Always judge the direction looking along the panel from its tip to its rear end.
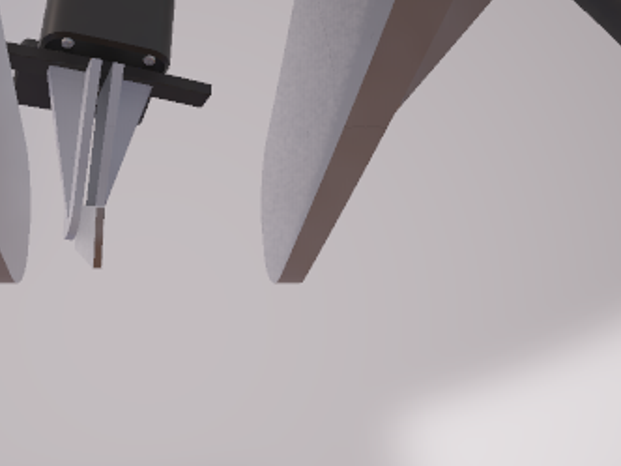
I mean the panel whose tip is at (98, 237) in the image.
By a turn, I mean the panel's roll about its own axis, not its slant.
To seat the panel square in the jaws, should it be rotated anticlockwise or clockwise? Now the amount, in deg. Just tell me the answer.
7.3° clockwise

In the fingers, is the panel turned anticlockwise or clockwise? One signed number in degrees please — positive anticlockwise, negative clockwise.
7.3

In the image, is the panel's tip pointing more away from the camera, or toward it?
toward
